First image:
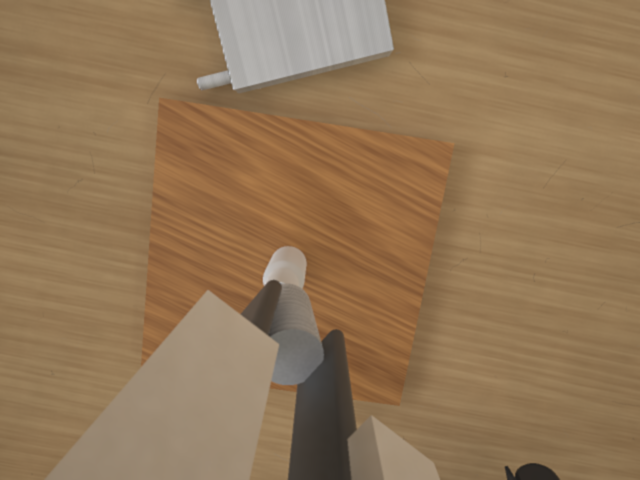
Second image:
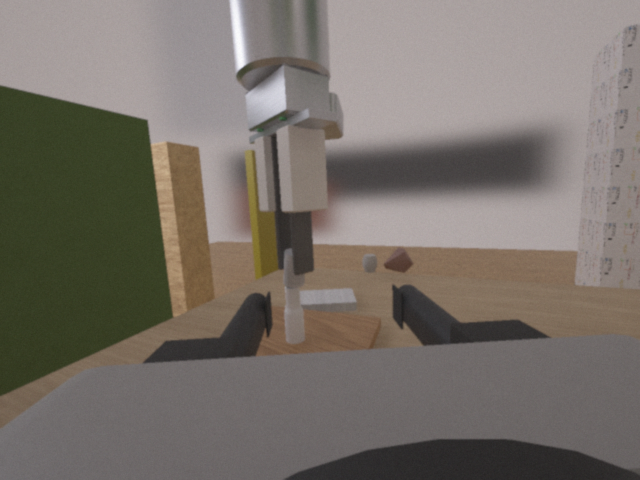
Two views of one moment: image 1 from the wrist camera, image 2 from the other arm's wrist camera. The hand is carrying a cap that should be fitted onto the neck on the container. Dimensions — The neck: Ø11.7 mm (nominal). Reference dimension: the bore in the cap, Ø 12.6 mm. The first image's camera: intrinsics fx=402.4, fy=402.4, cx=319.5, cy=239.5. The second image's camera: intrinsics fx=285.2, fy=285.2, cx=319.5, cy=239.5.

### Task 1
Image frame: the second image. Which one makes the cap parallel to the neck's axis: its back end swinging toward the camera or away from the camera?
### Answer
away

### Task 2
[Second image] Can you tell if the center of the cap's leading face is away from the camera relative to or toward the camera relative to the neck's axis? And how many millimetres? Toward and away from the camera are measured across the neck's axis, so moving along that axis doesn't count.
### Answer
toward, 2.1 mm

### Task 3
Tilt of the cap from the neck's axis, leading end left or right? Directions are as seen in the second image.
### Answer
left

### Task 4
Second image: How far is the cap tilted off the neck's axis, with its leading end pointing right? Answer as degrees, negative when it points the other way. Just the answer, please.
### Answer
-5
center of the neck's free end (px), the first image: (277, 299)
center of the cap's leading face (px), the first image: (284, 306)
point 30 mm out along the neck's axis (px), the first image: (265, 340)
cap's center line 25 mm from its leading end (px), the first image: (290, 354)
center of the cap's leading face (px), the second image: (294, 283)
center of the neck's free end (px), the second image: (292, 286)
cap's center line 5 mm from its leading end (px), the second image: (294, 277)
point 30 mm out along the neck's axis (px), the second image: (289, 249)
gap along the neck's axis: 3.2 mm
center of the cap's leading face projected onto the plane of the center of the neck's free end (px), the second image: (294, 287)
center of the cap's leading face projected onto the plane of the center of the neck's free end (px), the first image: (284, 303)

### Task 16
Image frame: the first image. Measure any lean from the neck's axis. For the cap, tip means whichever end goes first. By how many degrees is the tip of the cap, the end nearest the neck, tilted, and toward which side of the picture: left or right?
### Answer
11° to the left

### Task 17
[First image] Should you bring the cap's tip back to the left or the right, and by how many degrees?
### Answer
The right, 11°
